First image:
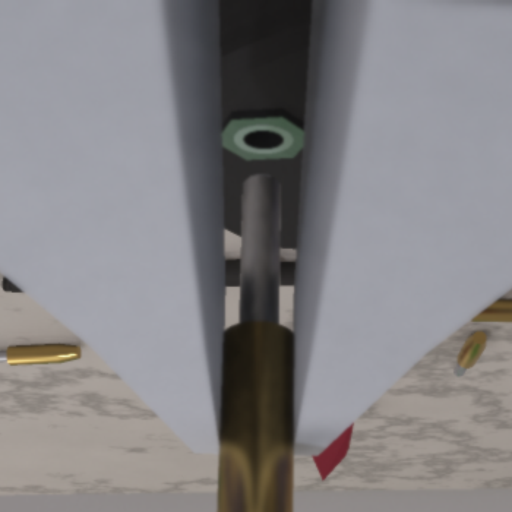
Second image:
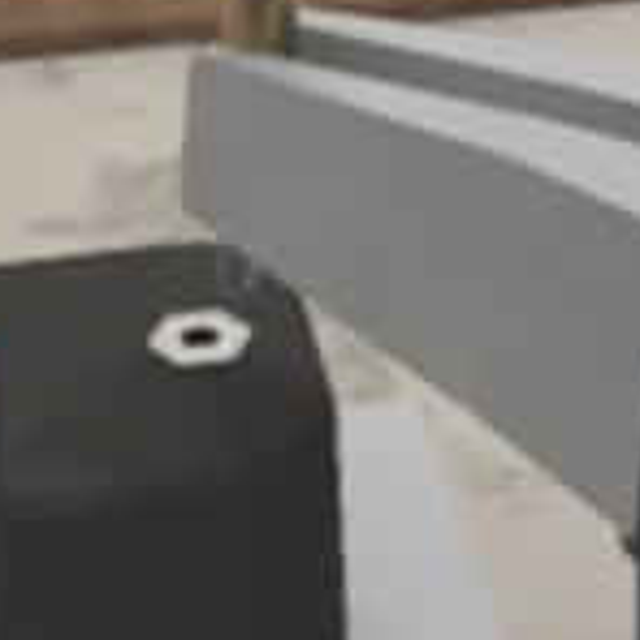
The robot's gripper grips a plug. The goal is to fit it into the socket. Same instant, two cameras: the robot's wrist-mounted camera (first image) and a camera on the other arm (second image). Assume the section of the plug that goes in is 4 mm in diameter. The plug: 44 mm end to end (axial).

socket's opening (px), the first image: (263, 139)
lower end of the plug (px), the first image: (262, 181)
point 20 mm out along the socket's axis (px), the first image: (261, 313)
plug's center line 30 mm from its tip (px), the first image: (256, 451)
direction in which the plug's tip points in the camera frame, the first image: [0.01, -0.94, 0.35]
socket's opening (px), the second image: (200, 337)
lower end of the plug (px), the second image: (235, 287)
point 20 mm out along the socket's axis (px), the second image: (187, 166)
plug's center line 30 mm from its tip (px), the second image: (260, 31)
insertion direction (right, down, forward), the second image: [0.03, 0.85, 0.53]
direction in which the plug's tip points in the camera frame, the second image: [-0.10, 0.81, 0.58]
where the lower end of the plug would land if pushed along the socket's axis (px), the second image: (238, 347)
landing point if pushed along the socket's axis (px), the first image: (262, 119)
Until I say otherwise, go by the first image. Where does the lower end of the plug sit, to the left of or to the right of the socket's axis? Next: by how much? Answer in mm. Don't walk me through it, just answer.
left, 0.1 mm
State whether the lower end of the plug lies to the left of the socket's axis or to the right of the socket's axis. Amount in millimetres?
left, 0.1 mm
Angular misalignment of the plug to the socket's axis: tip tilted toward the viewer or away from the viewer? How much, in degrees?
away, 9°
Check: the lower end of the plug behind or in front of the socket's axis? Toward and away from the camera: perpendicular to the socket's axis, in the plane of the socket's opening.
in front
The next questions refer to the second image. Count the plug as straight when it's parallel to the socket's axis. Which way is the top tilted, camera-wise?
Toward the camera.
